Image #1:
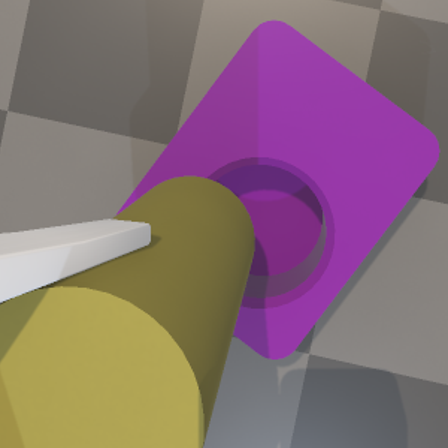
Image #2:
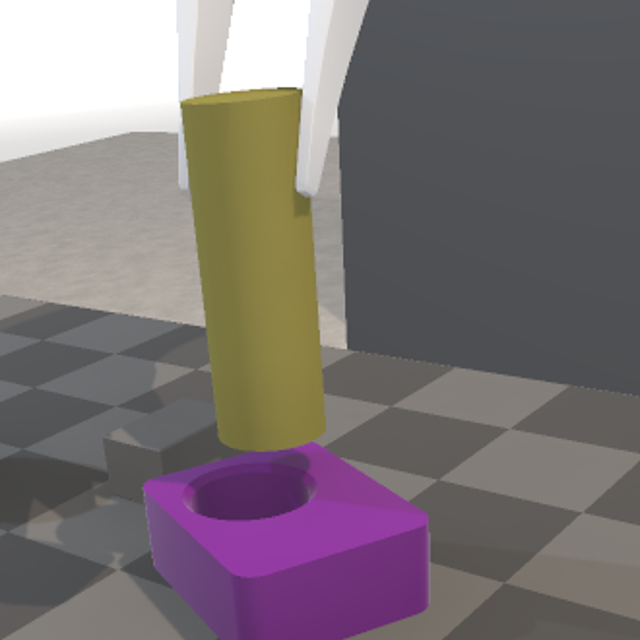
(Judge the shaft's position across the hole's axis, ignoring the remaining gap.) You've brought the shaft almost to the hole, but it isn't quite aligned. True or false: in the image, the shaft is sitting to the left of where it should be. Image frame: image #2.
False
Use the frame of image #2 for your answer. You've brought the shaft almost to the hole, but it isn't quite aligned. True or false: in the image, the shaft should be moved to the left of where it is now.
True
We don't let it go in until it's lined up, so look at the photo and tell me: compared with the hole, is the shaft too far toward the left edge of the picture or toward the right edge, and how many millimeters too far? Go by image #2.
Toward the right edge, 7 mm
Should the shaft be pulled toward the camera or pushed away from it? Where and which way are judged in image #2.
pulled
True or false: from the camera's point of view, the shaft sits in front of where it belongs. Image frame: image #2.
False
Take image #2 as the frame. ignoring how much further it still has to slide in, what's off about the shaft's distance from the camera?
it's too far
